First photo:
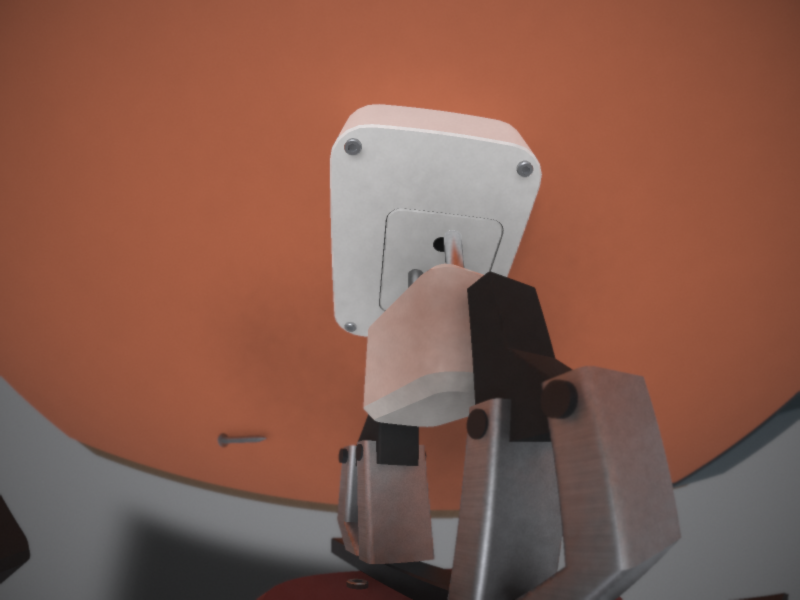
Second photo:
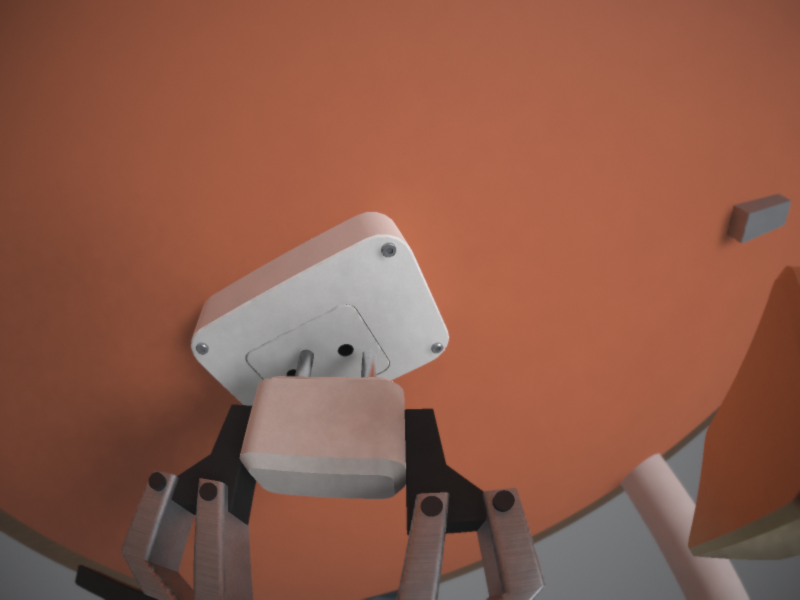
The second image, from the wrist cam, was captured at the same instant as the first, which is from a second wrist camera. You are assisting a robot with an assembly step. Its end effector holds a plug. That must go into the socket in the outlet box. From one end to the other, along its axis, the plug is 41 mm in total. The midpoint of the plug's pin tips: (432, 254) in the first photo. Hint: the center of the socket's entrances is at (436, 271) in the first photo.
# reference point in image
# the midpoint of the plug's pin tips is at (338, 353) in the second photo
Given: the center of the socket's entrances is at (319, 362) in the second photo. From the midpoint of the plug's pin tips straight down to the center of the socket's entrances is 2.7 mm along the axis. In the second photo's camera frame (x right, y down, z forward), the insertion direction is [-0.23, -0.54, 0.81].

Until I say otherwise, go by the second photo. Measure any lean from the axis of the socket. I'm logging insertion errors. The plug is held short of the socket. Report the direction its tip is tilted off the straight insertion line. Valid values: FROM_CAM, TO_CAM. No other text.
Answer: TO_CAM
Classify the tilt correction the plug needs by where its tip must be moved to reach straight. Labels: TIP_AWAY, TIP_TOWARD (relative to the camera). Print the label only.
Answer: TIP_AWAY
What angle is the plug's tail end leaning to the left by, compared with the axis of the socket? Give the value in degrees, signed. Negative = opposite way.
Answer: 13
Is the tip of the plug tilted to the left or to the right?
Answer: The tip is tilted to the right.
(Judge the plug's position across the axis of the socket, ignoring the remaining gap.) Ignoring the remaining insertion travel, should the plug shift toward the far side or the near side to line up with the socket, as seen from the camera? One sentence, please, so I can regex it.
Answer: It should shift toward the far side.
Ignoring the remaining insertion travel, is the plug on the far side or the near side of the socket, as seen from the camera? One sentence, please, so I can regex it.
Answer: It is on the near side.
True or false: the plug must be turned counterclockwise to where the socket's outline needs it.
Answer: True
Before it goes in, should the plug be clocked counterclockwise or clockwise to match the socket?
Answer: counterclockwise
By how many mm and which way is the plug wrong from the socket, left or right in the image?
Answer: 6.1 mm right
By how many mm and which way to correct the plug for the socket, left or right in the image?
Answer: 6.1 mm left
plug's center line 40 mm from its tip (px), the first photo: (436, 406)
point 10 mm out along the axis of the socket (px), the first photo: (437, 295)
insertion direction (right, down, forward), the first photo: [0.04, -0.71, 0.70]
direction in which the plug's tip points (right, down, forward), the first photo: [0.02, -0.87, 0.50]
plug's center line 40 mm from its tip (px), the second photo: (323, 480)
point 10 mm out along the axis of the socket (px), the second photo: (321, 385)
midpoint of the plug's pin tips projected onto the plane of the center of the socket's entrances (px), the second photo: (337, 347)
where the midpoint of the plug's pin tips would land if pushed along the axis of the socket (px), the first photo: (432, 248)
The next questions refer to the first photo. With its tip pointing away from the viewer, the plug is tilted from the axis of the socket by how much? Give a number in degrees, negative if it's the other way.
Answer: -15
